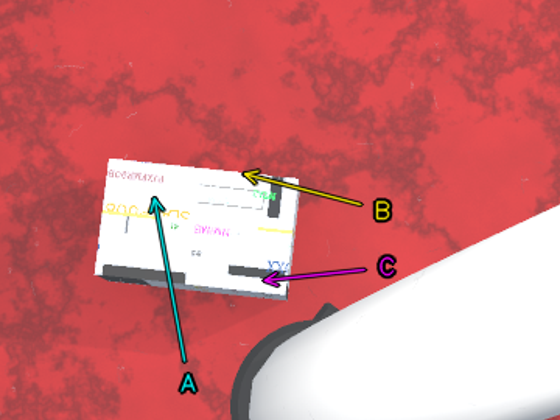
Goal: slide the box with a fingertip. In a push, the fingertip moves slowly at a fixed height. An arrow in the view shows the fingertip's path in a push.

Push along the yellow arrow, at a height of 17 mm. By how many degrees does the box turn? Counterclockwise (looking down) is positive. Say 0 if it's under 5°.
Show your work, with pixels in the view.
The push goes from (360, 204) to (244, 174).
In the view, it goes mostly left.
The center of mass is at (200, 231).
The push's line passes above the center of mass.
Pushing left, above the center of mass, turns it counterclockwise.
Answer: 25
